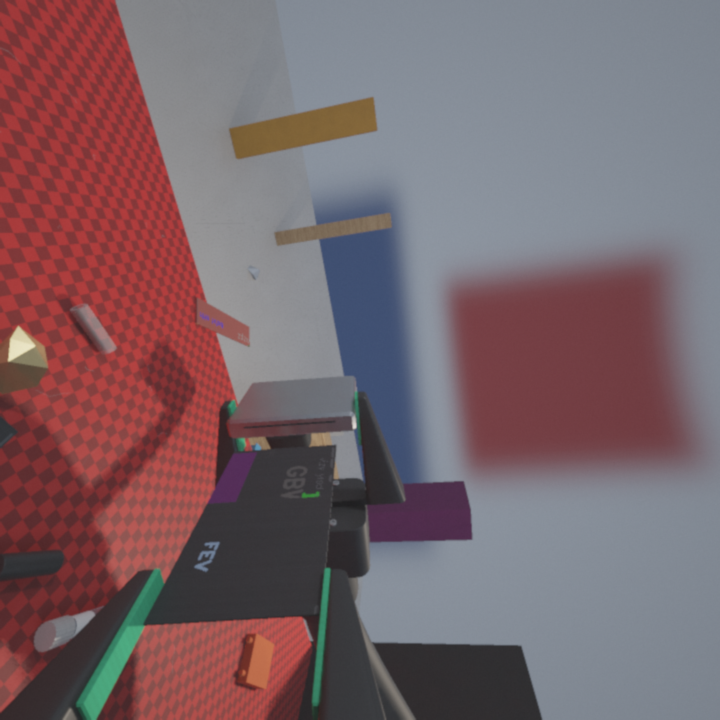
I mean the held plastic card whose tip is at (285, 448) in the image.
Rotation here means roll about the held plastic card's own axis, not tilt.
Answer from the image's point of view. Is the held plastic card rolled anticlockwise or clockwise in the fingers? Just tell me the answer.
anticlockwise
